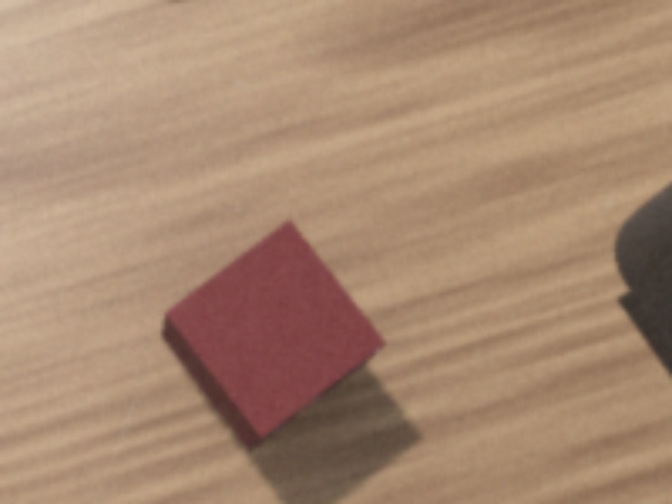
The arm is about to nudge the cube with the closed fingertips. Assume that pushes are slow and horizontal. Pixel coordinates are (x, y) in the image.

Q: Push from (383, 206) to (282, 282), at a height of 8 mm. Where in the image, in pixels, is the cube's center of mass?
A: (269, 339)

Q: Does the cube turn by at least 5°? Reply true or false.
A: true
